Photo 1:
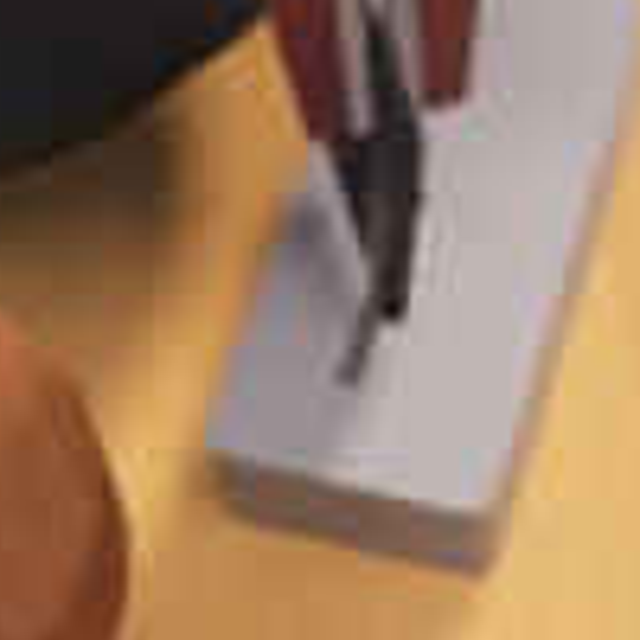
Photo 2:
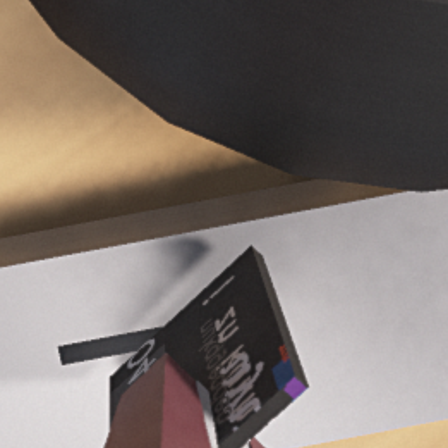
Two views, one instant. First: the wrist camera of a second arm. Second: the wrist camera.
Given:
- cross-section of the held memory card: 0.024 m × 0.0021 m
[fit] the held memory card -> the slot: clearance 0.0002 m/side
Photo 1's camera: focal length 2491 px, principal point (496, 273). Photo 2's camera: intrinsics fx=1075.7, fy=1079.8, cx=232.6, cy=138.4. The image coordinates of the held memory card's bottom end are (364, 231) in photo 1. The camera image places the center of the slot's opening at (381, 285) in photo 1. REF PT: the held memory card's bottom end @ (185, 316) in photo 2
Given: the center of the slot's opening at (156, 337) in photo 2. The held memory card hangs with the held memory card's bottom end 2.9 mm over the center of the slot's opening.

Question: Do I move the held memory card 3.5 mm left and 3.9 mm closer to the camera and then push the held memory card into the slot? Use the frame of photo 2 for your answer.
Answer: Not yet. That move goes the wrong way. Swing the held memory card's back end 4.1 degrees left and 6.0 degrees closer to the camera, pivoting on its leading end. Turn it 33.6 degrees clockwise, as seen from its back end. Move the held memory card 3.5 mm left and 3.9 mm farther from the camera. Then guide it straight in.
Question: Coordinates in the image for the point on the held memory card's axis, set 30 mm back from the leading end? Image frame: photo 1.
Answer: (377, 54)
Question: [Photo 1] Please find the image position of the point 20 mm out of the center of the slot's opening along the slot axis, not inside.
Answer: (366, 177)
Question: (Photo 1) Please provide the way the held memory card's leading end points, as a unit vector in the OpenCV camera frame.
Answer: [-0.09, 0.54, 0.84]
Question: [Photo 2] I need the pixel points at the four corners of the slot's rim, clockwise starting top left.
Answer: (57, 346), (251, 309), (254, 329), (61, 365)
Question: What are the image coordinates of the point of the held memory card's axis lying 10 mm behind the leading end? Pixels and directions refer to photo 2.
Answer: (191, 355)
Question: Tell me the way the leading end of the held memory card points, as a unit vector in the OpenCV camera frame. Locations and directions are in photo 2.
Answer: [-0.11, -0.28, 0.95]
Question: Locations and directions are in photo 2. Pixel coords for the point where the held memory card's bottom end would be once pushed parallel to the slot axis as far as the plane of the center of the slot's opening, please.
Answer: (185, 308)
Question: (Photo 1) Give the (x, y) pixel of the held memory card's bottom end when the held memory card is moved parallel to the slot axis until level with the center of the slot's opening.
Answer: (366, 246)
